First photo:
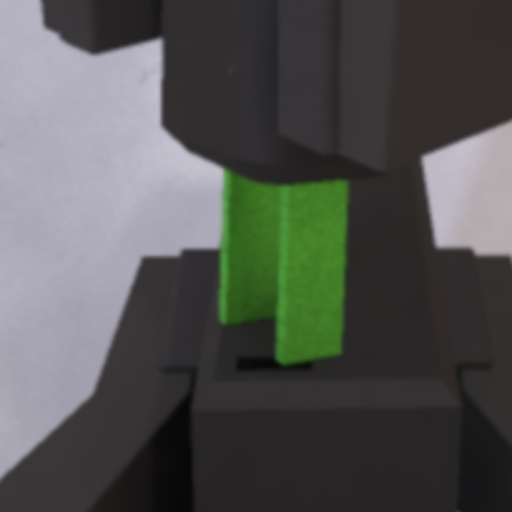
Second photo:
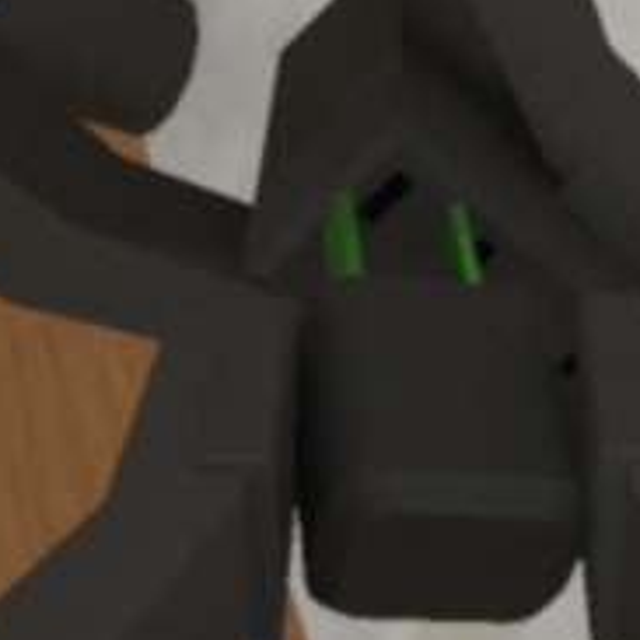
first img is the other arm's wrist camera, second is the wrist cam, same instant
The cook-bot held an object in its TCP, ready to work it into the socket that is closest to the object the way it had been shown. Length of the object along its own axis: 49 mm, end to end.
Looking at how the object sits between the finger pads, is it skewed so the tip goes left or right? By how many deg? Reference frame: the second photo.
7° left
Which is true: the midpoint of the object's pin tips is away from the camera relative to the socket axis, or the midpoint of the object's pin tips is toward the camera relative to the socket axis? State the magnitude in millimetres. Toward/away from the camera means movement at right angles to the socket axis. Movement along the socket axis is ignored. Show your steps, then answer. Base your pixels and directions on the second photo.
The second photo: tip at (393, 217), socket at (426, 231)
The first photo: tip at (278, 339), socket at (277, 329)
Let g be the gap along the axis, d the offset away from the second photo's camera, and s the offset to the right in the second photo
s ≈ -3.7 mm
In the second photo it looks -1.6 mm out along the axis: 0.52 g + 0.85 d + 0.01 s = -1.6
In the first photo it looks -1.0 mm out along the axis: 0.86 g + 0.32 d + 0.4 s = -1.0
Solving: g = 1.6 mm, d = -2.8 mm
So: 2.8 mm toward
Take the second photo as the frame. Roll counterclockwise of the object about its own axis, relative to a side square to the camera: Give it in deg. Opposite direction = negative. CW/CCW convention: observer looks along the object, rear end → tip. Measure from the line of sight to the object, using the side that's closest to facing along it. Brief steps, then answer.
Across its tip, its midline runs from (330, 211) to (455, 223)
Square to the camera, that would run from (330, 228) to (457, 205)
So it's rolled about 21° clockwise
So: -21
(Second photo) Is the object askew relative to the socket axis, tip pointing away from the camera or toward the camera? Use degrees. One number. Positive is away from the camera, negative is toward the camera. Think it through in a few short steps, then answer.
If it were straight, the object would be seen about 31° from end-on
It's seen about 41° from end-on
Its rear end leans 41 - 31 = 10° away from the camera, so its tip points toward the camera
So: -10
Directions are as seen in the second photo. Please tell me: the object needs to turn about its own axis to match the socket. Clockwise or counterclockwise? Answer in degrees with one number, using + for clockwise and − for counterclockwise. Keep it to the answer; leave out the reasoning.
30
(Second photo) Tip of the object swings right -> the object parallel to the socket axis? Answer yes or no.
yes
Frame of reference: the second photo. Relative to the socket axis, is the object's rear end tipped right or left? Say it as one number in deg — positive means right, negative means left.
8
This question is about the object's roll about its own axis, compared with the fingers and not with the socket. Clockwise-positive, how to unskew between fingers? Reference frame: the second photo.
-14°
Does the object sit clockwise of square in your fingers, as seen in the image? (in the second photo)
Yes
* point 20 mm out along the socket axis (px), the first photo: (275, 153)
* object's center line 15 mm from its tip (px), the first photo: (282, 194)
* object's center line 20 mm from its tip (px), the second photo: (415, 344)
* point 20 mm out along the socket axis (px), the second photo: (425, 334)
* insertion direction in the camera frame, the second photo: [-0.07, -0.44, 0.90]
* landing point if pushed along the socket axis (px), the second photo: (394, 209)
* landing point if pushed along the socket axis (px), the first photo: (278, 353)
